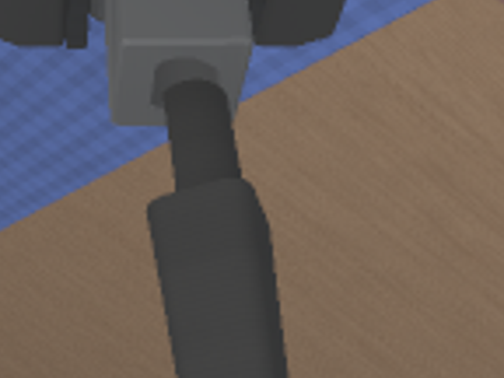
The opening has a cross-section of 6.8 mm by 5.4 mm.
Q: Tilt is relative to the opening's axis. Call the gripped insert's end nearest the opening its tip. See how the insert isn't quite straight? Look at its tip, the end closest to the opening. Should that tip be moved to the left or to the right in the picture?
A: Right

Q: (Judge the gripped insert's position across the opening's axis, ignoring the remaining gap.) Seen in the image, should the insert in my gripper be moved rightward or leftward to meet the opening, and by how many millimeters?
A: Leftward, 0.8 mm

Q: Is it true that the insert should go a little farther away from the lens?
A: No

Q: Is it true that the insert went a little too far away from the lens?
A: Yes

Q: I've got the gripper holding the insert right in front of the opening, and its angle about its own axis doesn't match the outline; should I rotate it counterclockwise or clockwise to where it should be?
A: Rotate it 23° clockwise.

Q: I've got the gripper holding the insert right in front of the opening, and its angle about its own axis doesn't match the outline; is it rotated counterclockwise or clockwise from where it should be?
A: It's rotated 23° counterclockwise from where it should be.
